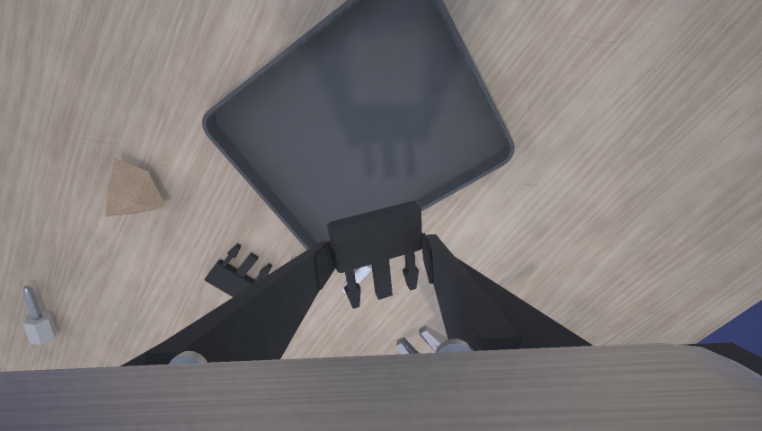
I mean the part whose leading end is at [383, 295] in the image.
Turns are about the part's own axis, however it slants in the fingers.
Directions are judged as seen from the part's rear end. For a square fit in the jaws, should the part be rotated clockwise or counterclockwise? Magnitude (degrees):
20° clockwise
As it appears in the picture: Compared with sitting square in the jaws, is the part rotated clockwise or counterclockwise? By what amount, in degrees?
20° counterclockwise
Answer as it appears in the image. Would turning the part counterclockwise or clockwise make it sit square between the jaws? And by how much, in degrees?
20° clockwise
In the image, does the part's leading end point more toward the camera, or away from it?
Away
